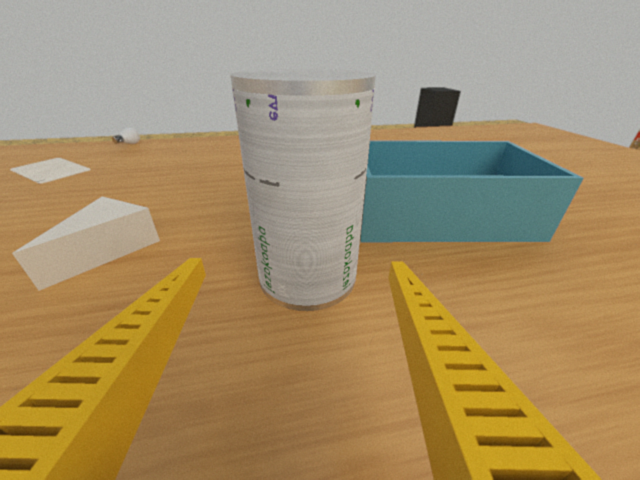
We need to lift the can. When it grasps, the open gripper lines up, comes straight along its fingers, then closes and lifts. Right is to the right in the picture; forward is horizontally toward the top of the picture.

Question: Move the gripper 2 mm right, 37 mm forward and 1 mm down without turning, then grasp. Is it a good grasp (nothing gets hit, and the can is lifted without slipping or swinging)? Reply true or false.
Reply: false

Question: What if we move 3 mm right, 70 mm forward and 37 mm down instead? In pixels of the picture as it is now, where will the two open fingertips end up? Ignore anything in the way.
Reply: [255, 244] and [365, 246]

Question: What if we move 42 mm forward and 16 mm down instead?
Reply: [236, 241] and [369, 243]
